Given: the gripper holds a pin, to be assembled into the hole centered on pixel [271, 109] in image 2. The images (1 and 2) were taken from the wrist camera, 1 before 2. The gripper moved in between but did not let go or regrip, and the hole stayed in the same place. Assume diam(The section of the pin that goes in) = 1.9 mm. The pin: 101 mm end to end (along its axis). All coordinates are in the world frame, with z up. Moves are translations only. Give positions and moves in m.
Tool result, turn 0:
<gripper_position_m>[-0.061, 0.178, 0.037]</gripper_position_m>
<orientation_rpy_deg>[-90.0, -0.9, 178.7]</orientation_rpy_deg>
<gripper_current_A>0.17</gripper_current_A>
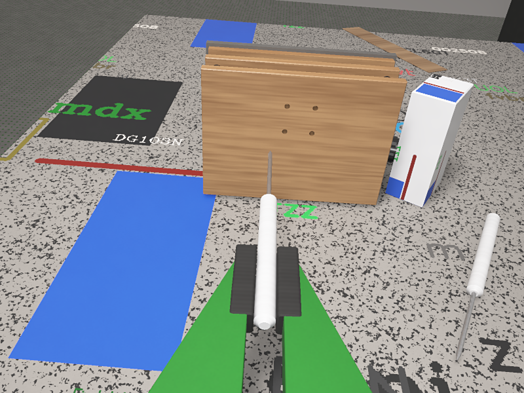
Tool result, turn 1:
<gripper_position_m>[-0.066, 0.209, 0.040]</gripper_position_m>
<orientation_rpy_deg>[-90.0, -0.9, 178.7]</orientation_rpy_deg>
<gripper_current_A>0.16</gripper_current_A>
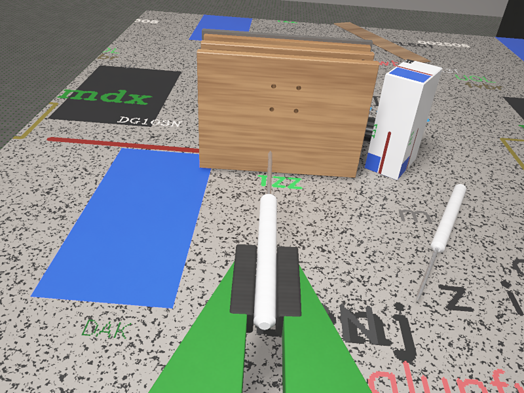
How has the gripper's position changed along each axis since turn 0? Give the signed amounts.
[-0.005, 0.031, 0.003]
